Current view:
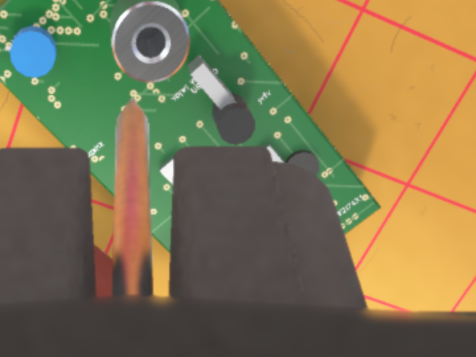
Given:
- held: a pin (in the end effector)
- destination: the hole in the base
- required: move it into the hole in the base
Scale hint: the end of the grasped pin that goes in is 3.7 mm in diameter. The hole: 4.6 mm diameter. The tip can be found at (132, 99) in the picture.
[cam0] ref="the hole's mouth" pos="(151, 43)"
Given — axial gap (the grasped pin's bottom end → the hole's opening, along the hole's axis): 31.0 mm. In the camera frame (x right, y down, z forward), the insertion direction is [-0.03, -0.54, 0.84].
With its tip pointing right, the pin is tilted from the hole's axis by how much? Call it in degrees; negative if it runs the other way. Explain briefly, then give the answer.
Tip at (132, 99)
30 mm back along its center line: (132, 261)
If it were straight, that would be at (145, 200)
The difference has a component of 12.2 px left
At about 11.29 px/mm, that's 12.2 / 11.29 = 1.1 mm
Its back end leans asin(1.1 / 30) = 2° that way, so its tip points right
Answer: 2

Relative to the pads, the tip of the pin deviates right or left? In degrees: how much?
0°

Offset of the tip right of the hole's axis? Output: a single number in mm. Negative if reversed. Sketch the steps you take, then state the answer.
Tip at (132, 99), hole at (151, 43)
Gap along the axis ≈ 31.0 mm
Pushed straight in, it lands at (124, 40)
Its miss has a component of 26.9 px left
Scale that way ≈ 6.6 px/mm
Offset = 26.9 / 6.6 = 4.1 mm
Answer: -4.1

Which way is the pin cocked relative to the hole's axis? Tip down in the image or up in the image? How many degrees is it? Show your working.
Tip at (132, 99)
30 mm back along its center line: (132, 261)
If it were straight, that would be at (145, 200)
The difference has a component of 63.6 px down in the image
At about 10.28 px/mm, that's 63.6 / 10.28 = 6.2 mm
Its back end leans asin(6.2 / 30) = 12° that way, so its tip points up in the image
Answer: up, 12°
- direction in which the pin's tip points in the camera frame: [0.01, -0.70, 0.72]
